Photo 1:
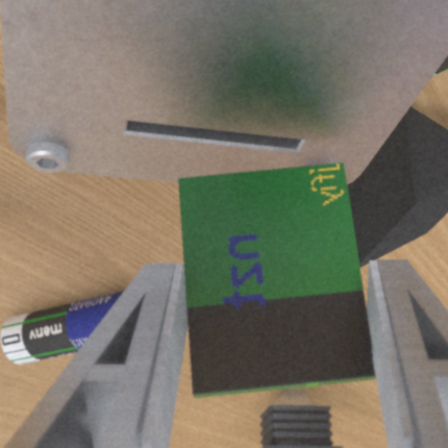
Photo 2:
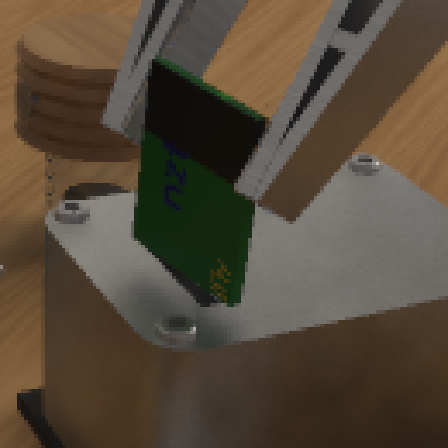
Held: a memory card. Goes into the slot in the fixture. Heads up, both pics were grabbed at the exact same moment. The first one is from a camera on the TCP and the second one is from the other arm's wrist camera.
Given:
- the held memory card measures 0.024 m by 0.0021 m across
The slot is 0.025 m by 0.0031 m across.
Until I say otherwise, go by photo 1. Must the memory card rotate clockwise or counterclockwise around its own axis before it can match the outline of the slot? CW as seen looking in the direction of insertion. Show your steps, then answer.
Across its leading end, its midline runs from [178, 180] to [342, 165]
Matched to the slot, that would run from [179, 170] to [338, 175]
So it's rolled about 15° counterclockwise
Answer: clockwise
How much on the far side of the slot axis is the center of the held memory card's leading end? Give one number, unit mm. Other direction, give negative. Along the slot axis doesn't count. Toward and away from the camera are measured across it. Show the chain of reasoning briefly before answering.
Photo 1: leading end at [261, 172], slot at [215, 137]
Photo 2: leading end at [184, 270], slot at [177, 268]
Let g be the gap along the axis, d the offset away from photo 1's camera, and s the offset to the right in photo 1
s ≈ 6.5 mm
In photo 1 it looks 5.1 mm out along the axis: 0.86 g + 0.52 d - 0.02 s = 5.1
In photo 2 it looks -0.3 mm out along the axis: 0.88 g - 0.31 d - 0.37 s = -0.3
Solving: g = 3.8 mm, d = 3.9 mm
Answer: +3.9
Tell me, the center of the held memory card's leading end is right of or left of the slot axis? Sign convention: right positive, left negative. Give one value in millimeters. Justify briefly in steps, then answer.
Leading end at [261, 172], slot at [215, 137]
Gap along the axis ≈ 3.7 mm
Pushed straight in, it lands at [260, 150]
Its miss has a component of 45.0 px right
Scale that way ≈ 6.91 px/mm
Offset = 45.0 / 6.91 = 6.5 mm
Answer: +6.5
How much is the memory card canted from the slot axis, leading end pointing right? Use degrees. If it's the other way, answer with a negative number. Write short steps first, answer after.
Leading end at [261, 172]
30 mm back along its center line: [283, 372]
If it were straight, that would be at [266, 374]
The difference has a component of 16.9 px right
At about 7.61 px/mm, that's 16.9 / 7.61 = 2.2 mm
Its rear end leans asin(2.2 / 30) = 4° that way, so its leading end points left
Answer: -4
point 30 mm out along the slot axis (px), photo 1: [215, 339]
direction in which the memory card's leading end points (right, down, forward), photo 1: [-0.10, -0.92, 0.39]
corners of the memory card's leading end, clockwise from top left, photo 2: [131, 238], [141, 235], [240, 304], [230, 308]
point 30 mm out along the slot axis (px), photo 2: [187, 97]
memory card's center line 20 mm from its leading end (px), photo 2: [198, 158]
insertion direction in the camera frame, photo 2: [-0.05, 0.91, 0.41]
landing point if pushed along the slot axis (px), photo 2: [183, 291]
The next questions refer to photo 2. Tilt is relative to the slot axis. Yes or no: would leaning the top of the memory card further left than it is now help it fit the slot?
yes
